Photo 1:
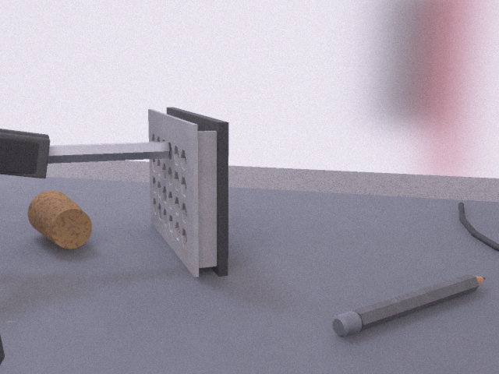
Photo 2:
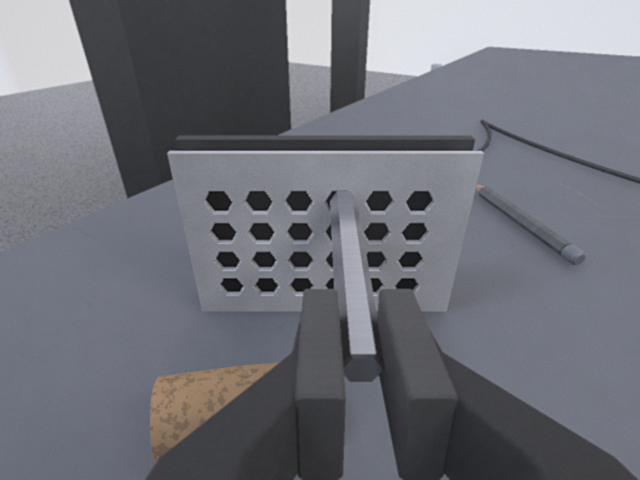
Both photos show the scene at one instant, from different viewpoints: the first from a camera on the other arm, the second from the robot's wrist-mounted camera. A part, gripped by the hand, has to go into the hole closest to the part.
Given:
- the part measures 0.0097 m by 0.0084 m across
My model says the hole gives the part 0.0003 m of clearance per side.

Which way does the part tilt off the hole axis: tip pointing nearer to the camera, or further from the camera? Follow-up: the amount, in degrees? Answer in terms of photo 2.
0.0 degrees
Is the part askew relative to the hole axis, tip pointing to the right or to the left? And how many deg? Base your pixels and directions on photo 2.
0.0 degrees
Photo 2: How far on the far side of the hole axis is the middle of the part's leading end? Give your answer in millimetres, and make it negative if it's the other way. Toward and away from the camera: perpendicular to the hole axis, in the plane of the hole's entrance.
-1
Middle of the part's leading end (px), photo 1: (168, 149)
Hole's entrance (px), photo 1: (169, 151)
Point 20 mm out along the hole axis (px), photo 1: (131, 153)
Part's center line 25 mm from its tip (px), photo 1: (120, 151)
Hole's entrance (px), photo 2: (339, 202)
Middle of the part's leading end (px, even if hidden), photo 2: (343, 200)
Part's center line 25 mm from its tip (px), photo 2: (347, 238)
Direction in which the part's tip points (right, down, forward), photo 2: [0.00, -0.54, 0.84]
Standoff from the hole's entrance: 1 mm
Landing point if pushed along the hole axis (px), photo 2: (343, 199)
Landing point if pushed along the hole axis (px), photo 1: (170, 149)
